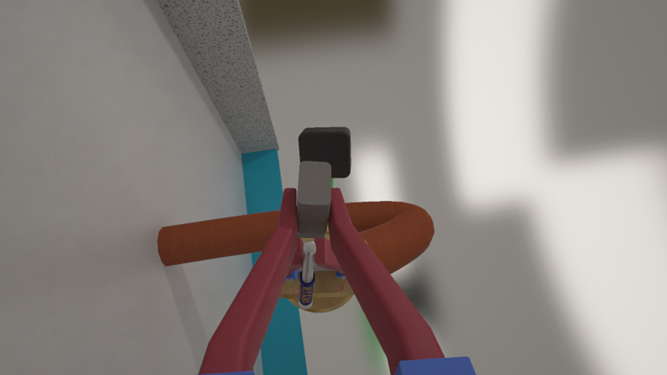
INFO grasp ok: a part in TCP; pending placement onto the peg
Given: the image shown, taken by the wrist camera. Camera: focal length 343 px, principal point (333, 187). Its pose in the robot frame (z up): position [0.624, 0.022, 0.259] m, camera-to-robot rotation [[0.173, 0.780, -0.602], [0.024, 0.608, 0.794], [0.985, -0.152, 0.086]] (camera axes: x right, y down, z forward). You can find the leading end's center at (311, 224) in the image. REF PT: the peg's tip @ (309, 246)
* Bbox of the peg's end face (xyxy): [305, 241, 313, 252]
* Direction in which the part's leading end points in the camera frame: [-0.09, 0.60, 0.79]
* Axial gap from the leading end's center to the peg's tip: 17.0 mm
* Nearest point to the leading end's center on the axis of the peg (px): (311, 228)
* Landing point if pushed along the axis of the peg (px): (309, 243)
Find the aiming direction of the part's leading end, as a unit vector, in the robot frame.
[-0.02, 0.99, -0.11]
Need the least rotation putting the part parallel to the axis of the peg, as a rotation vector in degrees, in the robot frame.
[0, 0, 0]
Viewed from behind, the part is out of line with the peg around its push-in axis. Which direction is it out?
Clockwise
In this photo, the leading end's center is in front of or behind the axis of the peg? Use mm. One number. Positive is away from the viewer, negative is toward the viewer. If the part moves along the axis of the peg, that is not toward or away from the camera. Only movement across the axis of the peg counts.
1.6
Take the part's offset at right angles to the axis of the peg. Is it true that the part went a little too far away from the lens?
Yes
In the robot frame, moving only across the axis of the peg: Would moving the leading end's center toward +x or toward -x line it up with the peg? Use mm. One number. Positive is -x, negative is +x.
-1.6
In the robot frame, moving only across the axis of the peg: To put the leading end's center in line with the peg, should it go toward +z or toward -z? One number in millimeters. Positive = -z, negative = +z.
0.2
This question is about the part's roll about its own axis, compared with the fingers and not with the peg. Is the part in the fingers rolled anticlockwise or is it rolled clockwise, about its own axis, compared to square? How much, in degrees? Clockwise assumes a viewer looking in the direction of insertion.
Clockwise, 4 degrees
